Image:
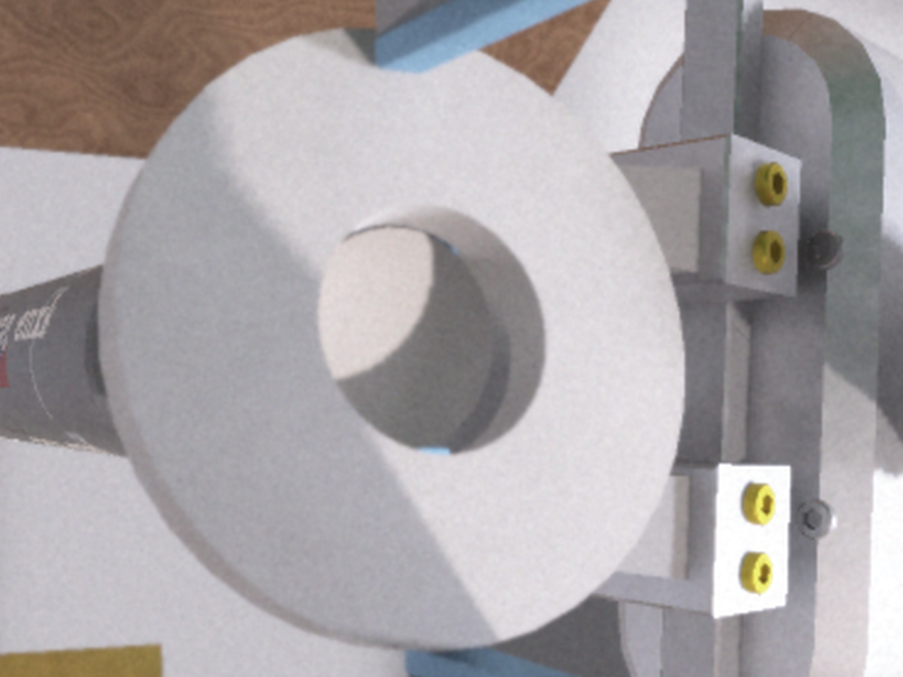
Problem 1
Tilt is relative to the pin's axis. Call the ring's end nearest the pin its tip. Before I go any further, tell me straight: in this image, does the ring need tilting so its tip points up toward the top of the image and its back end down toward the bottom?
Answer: Yes

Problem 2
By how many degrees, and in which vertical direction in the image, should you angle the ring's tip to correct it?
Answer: 10° up

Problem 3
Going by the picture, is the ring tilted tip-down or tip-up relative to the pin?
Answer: tip-down

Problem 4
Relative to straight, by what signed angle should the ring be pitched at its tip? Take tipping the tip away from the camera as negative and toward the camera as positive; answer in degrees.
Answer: +2°

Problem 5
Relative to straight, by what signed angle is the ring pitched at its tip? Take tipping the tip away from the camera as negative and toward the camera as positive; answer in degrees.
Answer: -2°

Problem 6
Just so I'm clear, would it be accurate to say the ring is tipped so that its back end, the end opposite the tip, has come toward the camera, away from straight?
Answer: Yes

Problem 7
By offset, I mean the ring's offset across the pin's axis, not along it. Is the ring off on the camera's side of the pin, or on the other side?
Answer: the camera's side
